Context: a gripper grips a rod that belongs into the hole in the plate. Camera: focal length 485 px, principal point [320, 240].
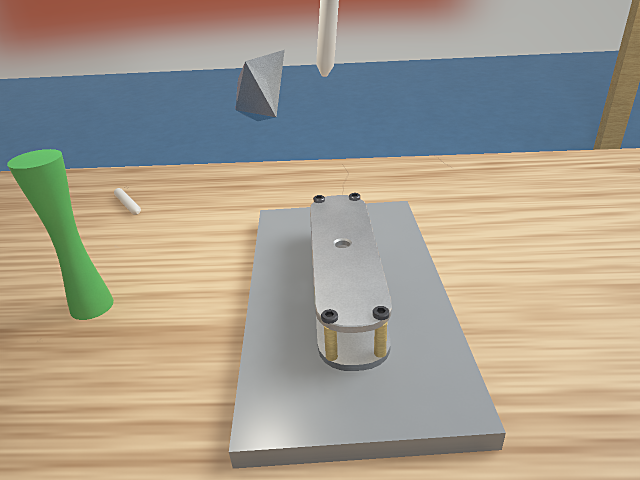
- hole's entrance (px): [342, 243]
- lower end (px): [324, 76]
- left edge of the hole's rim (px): [334, 243]
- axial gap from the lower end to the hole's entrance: 79 mm
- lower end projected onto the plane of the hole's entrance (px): [331, 246]
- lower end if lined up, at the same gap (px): [337, 73]
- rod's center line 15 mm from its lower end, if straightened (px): [322, 34]

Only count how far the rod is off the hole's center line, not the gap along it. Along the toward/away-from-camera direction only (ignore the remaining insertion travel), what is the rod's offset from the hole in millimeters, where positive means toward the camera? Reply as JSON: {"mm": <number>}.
{"mm": 3}

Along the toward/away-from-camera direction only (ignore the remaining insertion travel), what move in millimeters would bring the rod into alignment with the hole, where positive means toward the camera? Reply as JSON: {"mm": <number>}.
{"mm": -3}

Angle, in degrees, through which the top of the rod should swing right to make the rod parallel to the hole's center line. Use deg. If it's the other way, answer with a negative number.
-6

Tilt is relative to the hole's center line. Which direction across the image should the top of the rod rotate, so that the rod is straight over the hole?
Left

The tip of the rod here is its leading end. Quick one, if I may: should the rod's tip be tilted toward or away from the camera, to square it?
Away

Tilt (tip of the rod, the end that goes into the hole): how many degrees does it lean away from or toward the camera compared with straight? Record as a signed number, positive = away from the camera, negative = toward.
-21°
